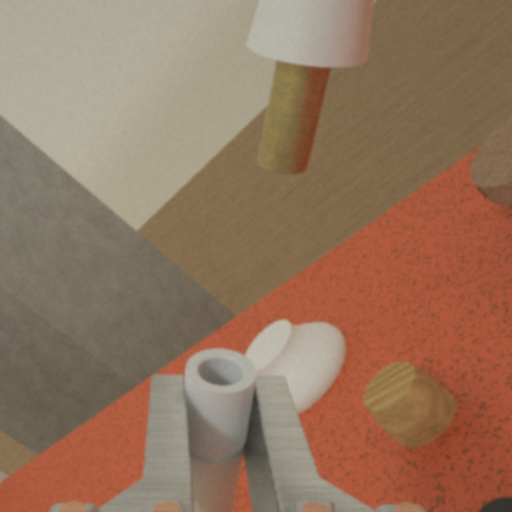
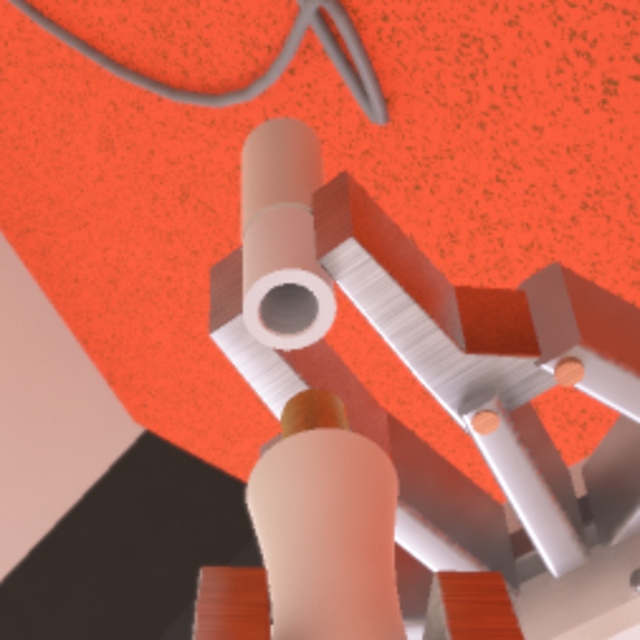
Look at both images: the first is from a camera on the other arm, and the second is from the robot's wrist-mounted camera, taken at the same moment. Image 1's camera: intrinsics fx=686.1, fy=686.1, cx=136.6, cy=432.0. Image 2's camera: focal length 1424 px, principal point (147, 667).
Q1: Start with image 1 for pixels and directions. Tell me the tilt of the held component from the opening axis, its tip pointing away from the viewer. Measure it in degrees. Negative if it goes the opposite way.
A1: -3
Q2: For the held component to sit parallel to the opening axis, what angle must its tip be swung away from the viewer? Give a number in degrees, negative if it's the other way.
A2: +3
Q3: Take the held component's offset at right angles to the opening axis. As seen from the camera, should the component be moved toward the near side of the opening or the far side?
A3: near
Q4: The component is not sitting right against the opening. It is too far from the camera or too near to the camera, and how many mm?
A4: Too far from the camera, by 7.3 mm.
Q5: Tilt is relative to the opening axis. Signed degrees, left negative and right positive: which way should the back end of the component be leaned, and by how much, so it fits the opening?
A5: -3°
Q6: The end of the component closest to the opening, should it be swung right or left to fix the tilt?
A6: It should be swung right.
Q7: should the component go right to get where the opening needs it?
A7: no
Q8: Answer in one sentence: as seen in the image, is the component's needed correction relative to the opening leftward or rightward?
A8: Its needed correction is leftward.
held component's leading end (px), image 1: (282, 165)
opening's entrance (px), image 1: (220, 370)
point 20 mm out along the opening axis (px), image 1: (231, 282)
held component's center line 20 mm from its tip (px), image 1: (311, 28)
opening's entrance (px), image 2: (289, 310)
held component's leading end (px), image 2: (313, 415)
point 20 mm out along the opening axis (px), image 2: (292, 388)
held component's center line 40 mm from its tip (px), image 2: (336, 617)
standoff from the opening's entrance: 38.7 mm
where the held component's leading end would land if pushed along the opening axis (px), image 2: (303, 255)
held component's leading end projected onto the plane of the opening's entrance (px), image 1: (253, 351)
